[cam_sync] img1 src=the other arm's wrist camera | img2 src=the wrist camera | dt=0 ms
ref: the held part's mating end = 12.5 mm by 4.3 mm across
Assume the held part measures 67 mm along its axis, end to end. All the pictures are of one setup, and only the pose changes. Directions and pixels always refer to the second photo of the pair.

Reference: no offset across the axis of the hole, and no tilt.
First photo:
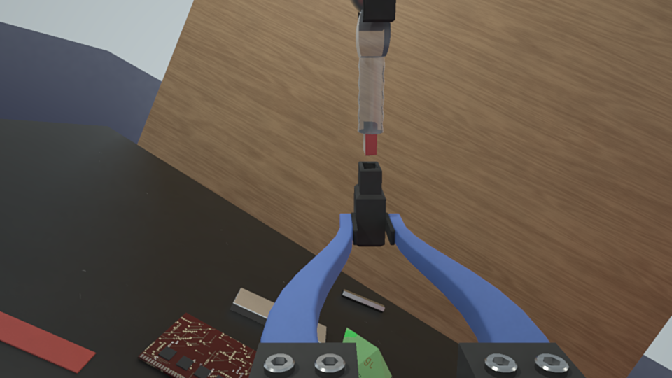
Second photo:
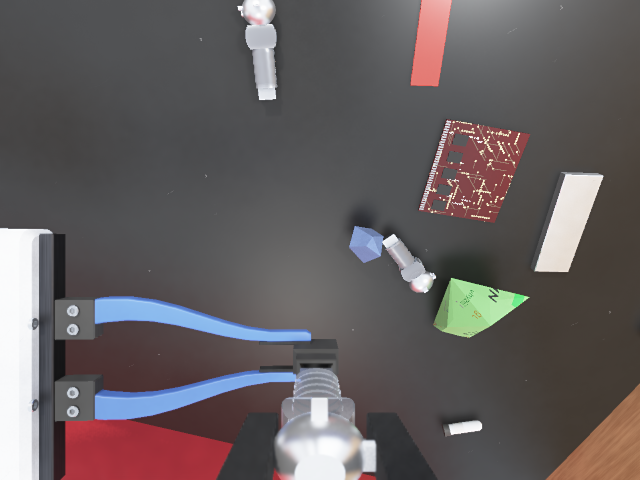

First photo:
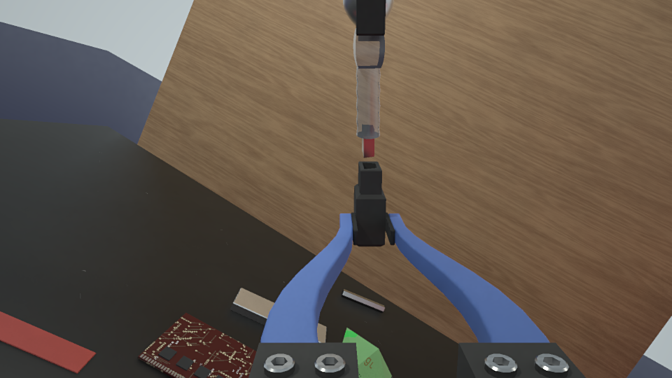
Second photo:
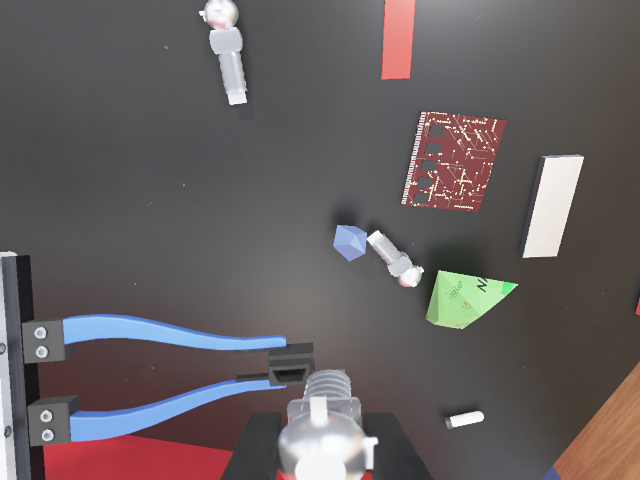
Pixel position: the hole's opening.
(289, 375)
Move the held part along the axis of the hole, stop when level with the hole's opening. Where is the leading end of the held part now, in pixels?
(328, 374)

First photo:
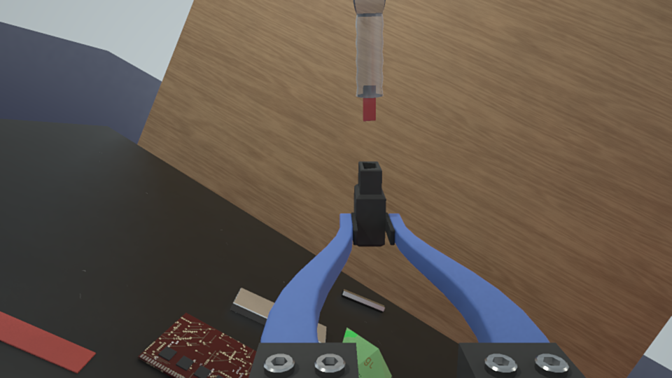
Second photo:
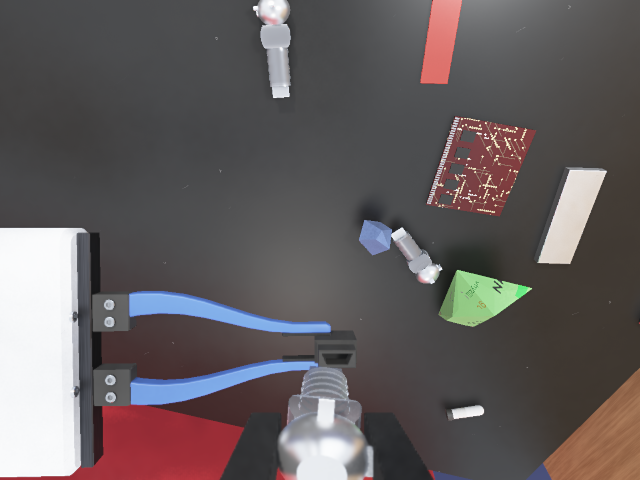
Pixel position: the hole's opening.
(337, 359)
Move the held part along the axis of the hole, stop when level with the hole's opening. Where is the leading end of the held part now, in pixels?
(324, 357)

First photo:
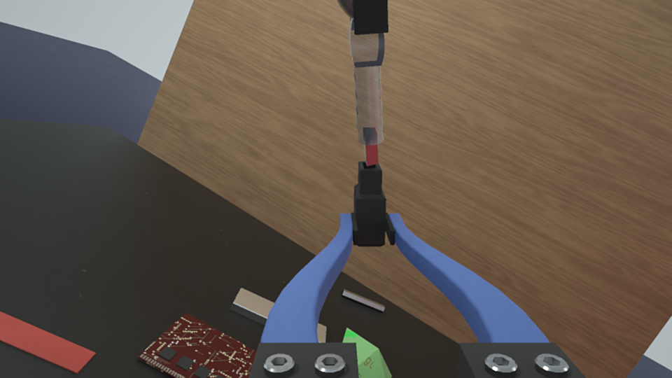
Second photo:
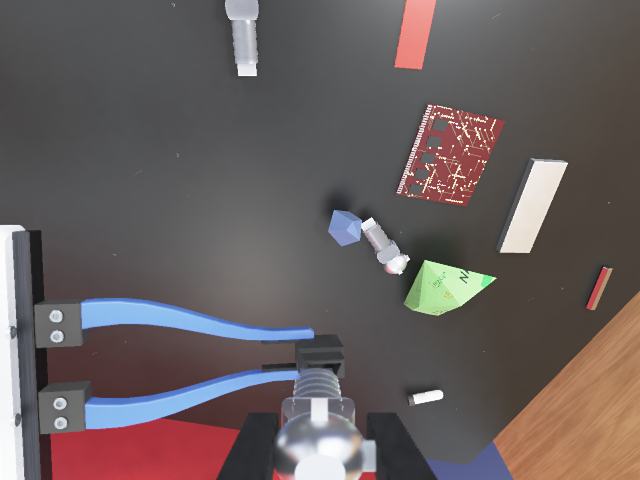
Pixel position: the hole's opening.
(324, 369)
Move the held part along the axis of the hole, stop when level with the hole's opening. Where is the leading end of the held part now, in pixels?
(315, 370)

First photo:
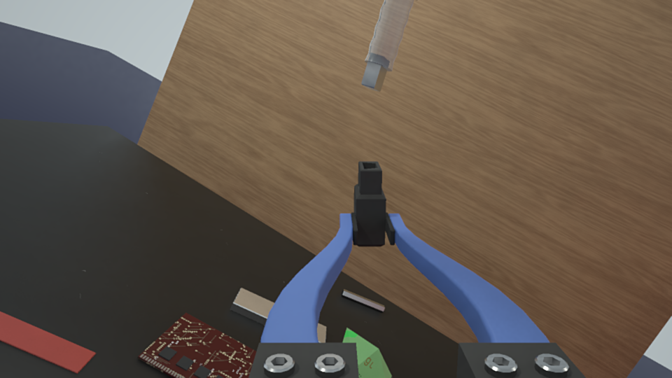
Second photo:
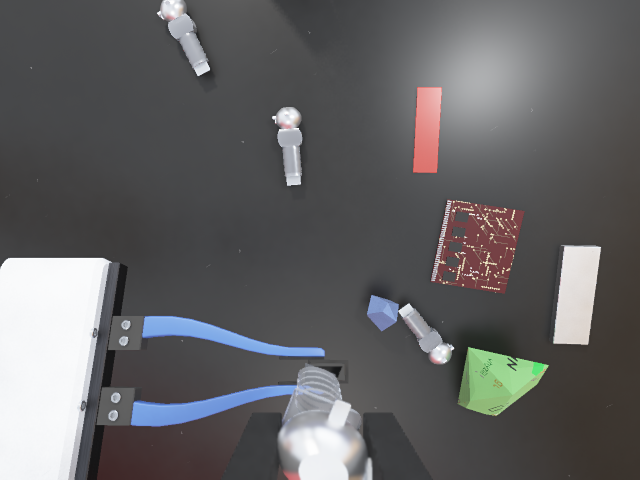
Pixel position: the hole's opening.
(327, 371)
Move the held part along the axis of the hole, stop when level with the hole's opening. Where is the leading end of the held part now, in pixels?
(321, 371)
